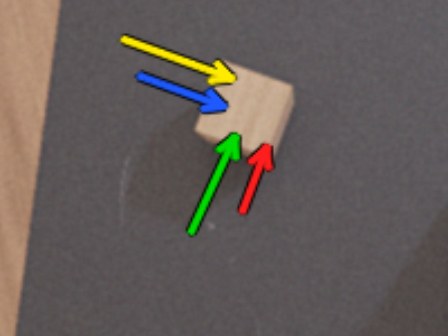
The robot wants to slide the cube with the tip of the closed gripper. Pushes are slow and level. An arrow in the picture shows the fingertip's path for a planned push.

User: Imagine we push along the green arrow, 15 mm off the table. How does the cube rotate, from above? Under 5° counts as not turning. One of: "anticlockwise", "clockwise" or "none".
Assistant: none
